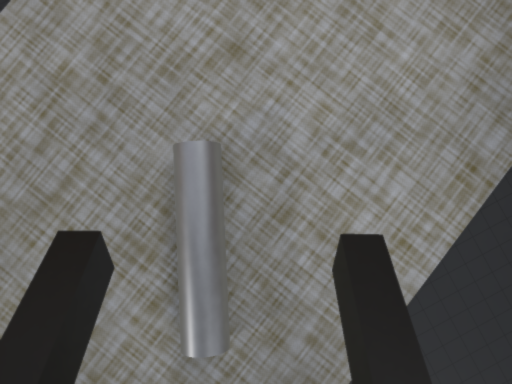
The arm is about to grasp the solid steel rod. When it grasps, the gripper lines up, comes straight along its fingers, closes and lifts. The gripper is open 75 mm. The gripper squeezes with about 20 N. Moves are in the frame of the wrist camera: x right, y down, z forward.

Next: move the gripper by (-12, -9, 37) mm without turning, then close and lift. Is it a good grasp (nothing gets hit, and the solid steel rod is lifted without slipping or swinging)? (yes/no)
yes
